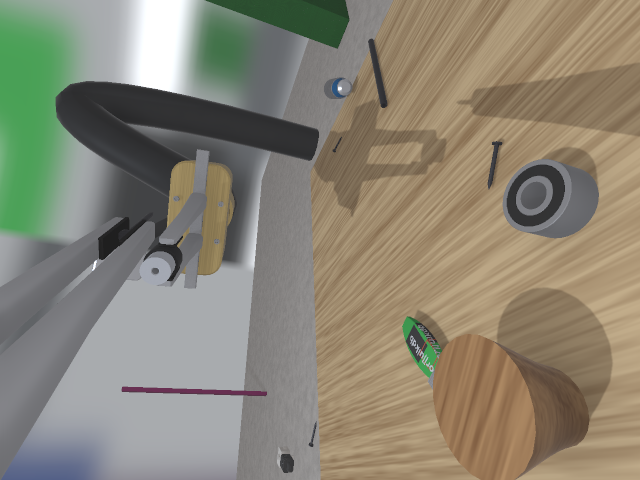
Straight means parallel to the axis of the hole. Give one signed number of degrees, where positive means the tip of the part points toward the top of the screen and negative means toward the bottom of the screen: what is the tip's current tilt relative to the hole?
9.8
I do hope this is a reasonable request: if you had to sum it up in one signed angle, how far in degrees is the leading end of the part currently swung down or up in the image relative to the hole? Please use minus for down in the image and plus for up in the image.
+9.8°
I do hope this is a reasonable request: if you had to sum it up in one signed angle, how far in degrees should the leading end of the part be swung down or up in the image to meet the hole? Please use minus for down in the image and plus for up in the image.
-9.8°
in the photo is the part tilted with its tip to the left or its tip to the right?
right
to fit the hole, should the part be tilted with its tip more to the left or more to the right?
left
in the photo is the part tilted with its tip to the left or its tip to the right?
right
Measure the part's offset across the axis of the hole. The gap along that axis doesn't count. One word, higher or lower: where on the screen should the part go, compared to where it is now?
lower
